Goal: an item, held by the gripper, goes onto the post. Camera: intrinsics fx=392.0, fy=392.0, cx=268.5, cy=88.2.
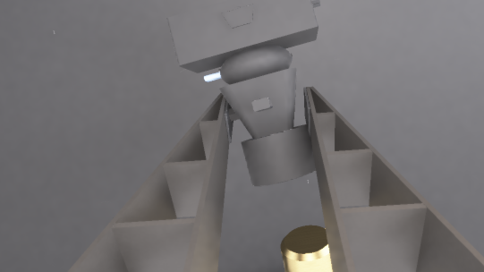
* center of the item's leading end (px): [285, 176]
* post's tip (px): [307, 238]
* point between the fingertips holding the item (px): [267, 103]
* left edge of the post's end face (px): [284, 242]
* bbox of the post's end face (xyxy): [284, 225, 330, 253]
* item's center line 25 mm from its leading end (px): [270, 118]
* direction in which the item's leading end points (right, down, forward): [0.26, 0.96, -0.08]
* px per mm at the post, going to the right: 2.3
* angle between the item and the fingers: 123.1°
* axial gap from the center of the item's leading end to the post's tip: 0.0310 m
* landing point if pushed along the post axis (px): [297, 240]
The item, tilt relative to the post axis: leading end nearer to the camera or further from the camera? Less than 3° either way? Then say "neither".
nearer
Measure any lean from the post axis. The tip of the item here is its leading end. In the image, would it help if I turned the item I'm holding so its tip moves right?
No
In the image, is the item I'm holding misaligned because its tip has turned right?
Yes
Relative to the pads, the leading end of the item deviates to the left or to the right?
right
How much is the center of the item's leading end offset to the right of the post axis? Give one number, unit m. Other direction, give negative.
-0.0045
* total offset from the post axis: 0.0045 m
